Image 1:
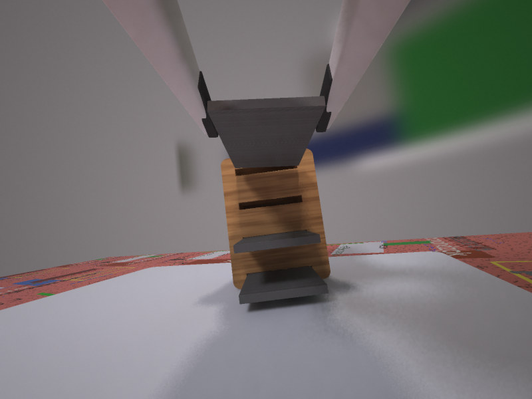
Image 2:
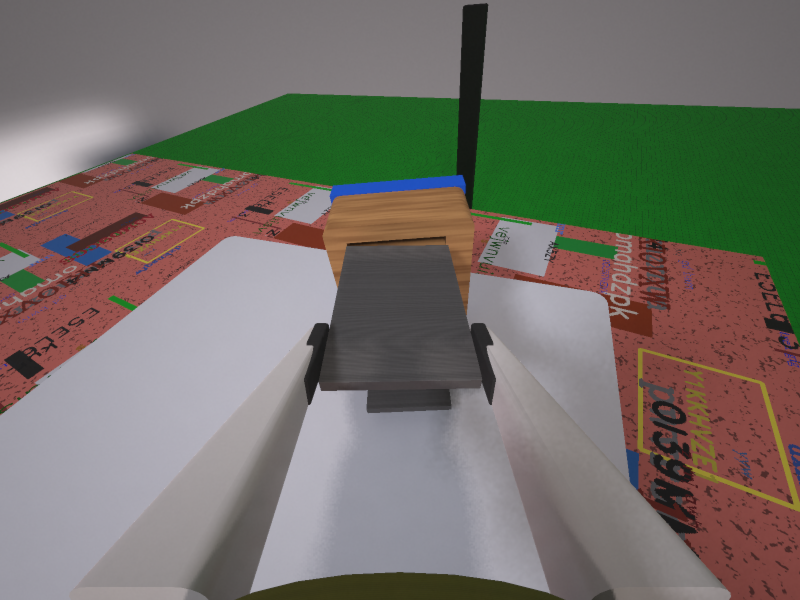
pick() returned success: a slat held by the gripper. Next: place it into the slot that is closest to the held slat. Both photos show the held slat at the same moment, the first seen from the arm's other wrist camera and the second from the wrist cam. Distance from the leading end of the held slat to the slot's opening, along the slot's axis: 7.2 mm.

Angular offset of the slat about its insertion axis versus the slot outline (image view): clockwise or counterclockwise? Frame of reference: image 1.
clockwise

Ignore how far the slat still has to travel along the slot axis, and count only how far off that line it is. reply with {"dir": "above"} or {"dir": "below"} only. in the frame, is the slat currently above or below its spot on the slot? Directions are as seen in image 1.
{"dir": "above"}

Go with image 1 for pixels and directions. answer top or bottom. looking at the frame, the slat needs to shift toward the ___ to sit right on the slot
bottom

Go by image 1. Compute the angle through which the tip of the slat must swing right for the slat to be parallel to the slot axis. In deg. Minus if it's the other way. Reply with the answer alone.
1

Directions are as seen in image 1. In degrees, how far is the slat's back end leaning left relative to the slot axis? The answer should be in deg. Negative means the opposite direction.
-1

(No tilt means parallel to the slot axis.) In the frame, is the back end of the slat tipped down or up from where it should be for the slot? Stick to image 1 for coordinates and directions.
up

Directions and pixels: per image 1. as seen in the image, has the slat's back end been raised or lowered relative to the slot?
it's been raised.
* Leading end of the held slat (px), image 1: [266, 164]
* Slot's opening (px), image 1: [266, 168]
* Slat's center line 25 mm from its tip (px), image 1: [266, 152]
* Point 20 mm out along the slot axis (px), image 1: [265, 162]
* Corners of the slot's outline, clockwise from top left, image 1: [235, 169], [296, 161], [297, 168], [235, 176]
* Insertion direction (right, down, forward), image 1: [0.02, 0.10, 1.00]
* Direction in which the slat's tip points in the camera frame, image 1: [0.01, 0.16, 0.99]
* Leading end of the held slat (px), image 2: [397, 249]
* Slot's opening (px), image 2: [396, 244]
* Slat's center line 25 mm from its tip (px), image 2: [398, 278]
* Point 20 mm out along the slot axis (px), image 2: [396, 268]
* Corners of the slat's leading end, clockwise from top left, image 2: [346, 245], [448, 244], [447, 253], [347, 254]
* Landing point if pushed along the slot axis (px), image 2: [397, 241]
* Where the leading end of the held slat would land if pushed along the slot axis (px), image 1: [266, 166]
